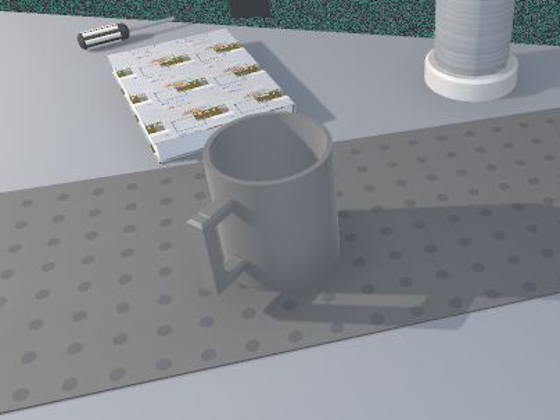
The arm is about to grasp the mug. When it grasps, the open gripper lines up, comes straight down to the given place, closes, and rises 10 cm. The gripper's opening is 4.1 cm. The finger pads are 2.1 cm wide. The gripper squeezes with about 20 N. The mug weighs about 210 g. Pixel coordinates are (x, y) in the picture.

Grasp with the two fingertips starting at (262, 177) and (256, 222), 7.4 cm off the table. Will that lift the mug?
Yes
